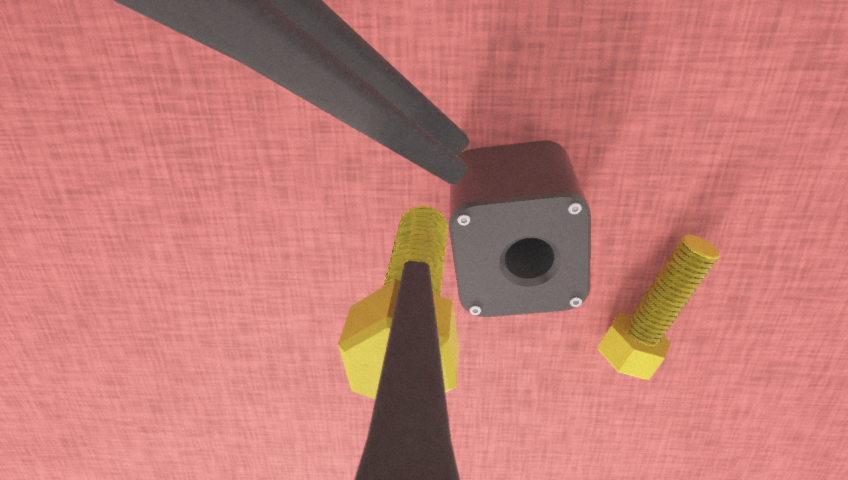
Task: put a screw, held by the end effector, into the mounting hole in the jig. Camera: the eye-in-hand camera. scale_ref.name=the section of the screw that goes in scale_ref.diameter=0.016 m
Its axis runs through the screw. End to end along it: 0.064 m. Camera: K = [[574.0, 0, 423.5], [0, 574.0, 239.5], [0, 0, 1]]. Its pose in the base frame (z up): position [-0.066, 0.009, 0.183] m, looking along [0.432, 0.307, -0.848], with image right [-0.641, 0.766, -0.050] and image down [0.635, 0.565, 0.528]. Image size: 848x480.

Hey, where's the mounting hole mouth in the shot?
(530, 261)

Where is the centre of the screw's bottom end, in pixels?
(423, 226)

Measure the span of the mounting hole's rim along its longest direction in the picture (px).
50

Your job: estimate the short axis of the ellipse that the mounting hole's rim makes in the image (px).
41

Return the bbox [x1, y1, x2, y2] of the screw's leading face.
[401, 206, 446, 245]

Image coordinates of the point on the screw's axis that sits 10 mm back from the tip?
(420, 242)

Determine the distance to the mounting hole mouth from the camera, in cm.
20.1 cm

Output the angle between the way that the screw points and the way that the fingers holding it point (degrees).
4

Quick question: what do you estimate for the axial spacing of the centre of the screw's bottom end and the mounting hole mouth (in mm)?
8

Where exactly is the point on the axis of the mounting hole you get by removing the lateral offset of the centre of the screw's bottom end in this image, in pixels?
(532, 275)

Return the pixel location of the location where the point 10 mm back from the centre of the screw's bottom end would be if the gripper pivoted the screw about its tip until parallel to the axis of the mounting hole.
(422, 242)

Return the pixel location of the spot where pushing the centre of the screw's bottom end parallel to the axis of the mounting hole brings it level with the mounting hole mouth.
(424, 213)

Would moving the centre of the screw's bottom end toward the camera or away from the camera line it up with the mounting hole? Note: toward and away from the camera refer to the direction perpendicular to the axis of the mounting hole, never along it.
Away

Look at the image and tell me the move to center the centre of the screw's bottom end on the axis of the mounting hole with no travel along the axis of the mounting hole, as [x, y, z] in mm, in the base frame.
[-9.5, 39.3, 0.0]

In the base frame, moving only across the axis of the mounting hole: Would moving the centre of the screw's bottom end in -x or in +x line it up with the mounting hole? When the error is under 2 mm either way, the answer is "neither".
-x

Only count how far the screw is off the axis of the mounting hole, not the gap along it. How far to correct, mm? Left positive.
-34 mm

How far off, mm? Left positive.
34 mm

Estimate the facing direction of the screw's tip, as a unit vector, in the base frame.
[-0.03, 0.03, -1.00]
